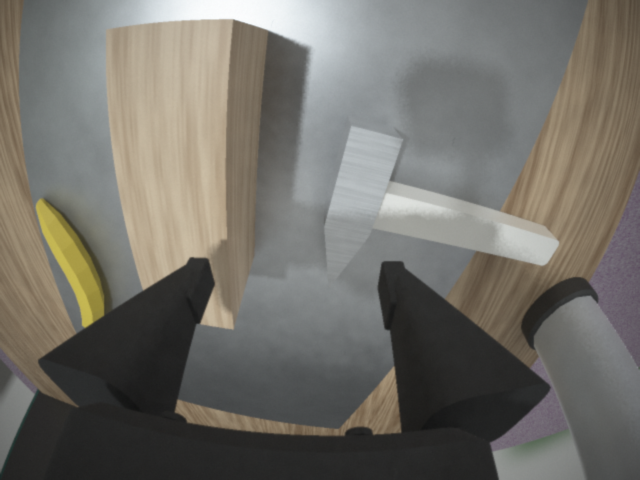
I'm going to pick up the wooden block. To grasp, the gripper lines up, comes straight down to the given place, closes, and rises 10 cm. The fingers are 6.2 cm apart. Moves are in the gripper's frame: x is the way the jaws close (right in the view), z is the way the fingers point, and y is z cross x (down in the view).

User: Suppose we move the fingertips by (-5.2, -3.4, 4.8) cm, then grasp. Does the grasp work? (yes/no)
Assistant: yes

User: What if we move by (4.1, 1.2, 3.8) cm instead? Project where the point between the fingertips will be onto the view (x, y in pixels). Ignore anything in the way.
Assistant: (384, 243)

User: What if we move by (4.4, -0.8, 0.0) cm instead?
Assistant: (418, 259)

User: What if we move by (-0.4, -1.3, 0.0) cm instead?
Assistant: (282, 245)

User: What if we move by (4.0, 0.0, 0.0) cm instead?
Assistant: (402, 275)

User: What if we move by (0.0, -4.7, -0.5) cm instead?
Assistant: (286, 153)

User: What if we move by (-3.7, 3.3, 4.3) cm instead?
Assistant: (235, 266)

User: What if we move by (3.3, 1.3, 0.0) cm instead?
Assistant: (379, 299)

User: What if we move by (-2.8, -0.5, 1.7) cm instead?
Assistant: (229, 234)
